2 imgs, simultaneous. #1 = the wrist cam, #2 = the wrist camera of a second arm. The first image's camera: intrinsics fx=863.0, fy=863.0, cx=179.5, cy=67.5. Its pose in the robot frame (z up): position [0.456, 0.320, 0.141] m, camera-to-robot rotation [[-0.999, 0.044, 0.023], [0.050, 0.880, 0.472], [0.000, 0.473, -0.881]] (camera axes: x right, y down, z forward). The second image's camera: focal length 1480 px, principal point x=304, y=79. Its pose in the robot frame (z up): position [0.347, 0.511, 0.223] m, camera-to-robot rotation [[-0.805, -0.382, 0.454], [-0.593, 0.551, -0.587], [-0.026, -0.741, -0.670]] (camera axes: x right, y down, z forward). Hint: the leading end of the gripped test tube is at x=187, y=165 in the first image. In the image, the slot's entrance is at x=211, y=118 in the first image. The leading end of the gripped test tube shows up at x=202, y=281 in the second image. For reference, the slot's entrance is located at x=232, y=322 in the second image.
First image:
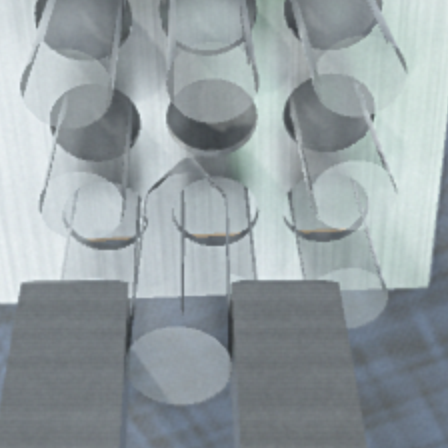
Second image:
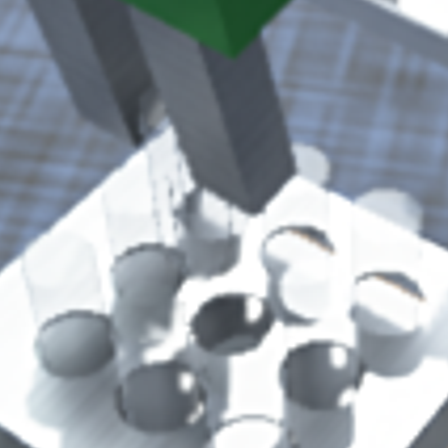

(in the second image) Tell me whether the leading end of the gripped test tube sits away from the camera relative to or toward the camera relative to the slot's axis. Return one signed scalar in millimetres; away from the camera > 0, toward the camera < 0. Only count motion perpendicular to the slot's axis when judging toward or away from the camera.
1.3

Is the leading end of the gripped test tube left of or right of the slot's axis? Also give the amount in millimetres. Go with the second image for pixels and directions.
Left, 4.3 mm

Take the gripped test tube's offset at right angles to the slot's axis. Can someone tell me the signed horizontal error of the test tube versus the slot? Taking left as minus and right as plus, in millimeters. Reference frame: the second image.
-4.3 mm

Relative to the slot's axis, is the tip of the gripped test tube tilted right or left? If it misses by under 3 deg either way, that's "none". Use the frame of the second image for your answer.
none

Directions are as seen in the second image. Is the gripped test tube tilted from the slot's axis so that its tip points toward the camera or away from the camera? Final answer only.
Toward

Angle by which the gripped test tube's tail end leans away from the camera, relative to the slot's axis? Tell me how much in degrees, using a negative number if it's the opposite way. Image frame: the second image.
1.9
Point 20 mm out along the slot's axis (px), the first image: x=216, y=193
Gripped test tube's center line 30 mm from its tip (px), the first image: x=181, y=305
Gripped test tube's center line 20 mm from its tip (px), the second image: x=190, y=197
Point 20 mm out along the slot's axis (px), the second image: x=224, y=244
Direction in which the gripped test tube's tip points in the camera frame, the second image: [0.05, 0.76, 0.65]
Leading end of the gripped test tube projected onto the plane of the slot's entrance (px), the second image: x=206, y=319
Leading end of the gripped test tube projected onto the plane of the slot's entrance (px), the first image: x=187, y=130
